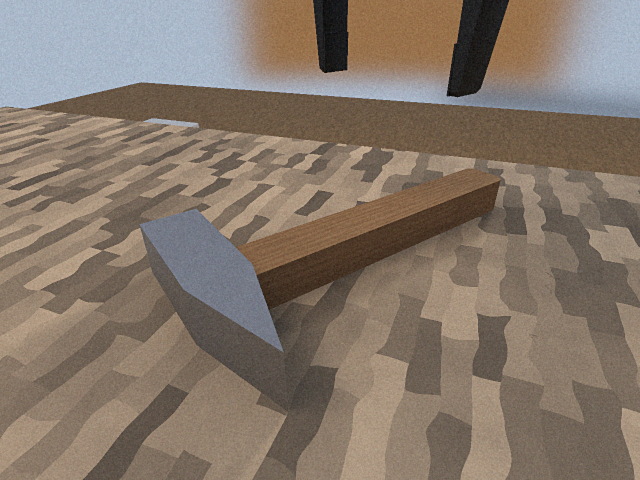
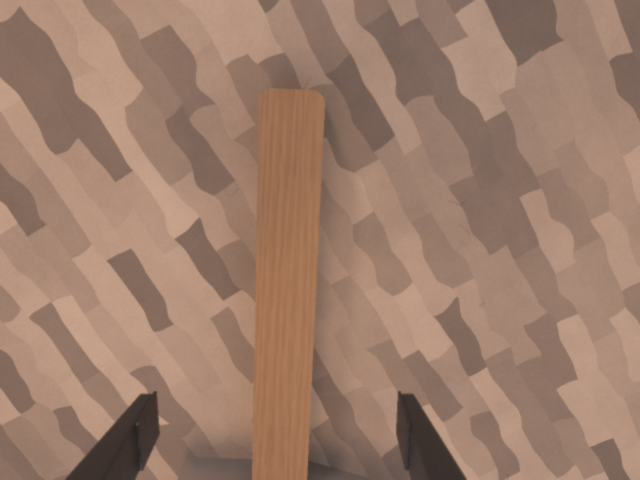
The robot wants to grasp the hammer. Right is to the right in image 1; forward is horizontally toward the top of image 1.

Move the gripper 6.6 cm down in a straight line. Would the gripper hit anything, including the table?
No.
